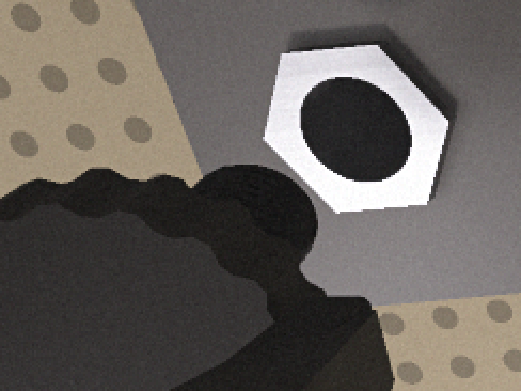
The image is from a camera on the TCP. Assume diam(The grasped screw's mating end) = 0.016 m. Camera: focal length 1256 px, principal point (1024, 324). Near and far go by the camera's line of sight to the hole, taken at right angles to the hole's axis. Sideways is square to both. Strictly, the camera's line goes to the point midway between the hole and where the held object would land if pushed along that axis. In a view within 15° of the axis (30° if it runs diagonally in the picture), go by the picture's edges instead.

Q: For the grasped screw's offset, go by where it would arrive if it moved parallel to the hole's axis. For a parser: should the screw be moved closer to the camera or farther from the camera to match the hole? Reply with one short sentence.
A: It should be moved closer to the camera.

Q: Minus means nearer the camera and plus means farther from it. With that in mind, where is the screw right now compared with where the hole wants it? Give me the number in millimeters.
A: +2.3 mm

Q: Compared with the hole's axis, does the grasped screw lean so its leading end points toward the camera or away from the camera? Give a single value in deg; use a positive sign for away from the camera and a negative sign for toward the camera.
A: 11

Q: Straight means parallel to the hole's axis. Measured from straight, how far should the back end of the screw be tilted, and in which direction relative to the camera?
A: 11°, away from the camera

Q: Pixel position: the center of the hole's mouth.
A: (356, 130)

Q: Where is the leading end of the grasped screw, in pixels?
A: (256, 216)

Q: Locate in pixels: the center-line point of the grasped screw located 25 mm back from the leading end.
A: (191, 287)

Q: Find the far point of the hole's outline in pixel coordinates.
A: (314, 156)

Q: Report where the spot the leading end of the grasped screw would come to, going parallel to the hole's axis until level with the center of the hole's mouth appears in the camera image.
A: (357, 153)

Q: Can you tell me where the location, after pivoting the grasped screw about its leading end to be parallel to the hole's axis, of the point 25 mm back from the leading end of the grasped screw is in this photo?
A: (142, 289)
